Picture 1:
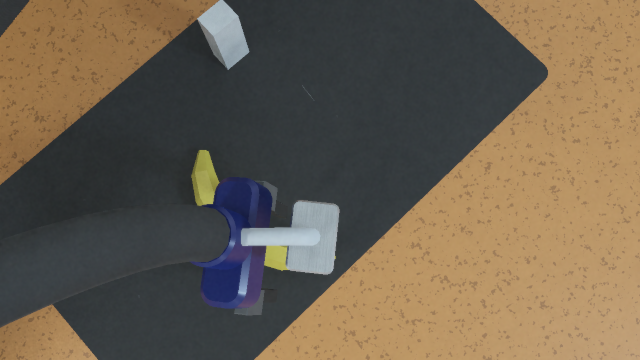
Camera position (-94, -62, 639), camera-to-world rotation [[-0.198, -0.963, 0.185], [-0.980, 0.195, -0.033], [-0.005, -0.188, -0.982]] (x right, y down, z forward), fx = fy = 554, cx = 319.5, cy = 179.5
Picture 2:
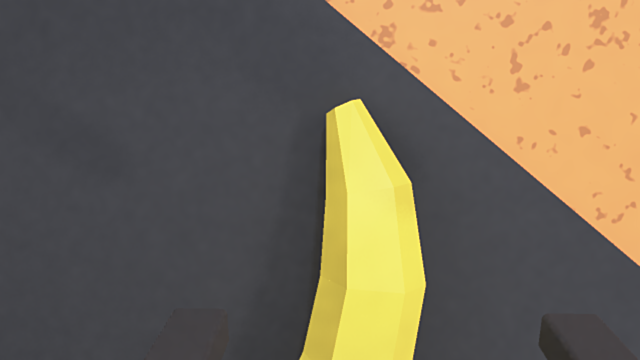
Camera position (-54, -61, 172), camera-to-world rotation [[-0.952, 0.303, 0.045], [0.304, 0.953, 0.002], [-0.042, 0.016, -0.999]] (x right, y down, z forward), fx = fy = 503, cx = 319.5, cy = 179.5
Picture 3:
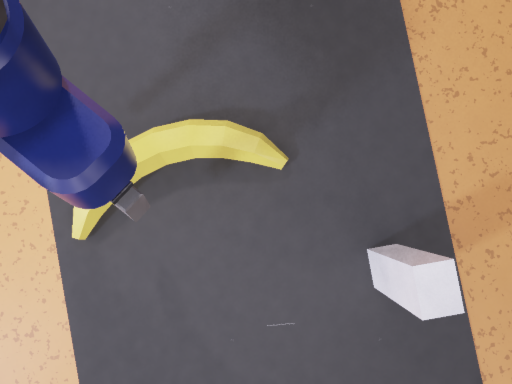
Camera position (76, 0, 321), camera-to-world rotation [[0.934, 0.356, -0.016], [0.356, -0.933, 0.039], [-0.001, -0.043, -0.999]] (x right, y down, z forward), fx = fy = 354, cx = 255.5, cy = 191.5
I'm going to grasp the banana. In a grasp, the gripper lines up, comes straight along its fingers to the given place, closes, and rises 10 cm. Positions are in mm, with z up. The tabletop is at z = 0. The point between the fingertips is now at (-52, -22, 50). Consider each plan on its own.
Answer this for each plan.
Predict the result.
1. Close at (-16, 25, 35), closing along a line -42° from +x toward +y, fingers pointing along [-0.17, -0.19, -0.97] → The fingers miss it, and close on air.
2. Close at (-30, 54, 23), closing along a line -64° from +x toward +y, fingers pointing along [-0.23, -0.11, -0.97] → A finger hits the banana on the way in.
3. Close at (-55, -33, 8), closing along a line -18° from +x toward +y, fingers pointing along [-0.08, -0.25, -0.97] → It's held firmly, and lifts cleanly.
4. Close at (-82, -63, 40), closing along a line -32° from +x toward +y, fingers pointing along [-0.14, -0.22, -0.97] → The fingers miss it, and close on air.
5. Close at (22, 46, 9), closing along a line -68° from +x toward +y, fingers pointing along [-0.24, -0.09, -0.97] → It's held firmly, and lifts cleanly.
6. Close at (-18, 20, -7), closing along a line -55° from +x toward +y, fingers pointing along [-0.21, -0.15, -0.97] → A finger hits the table on the way in.
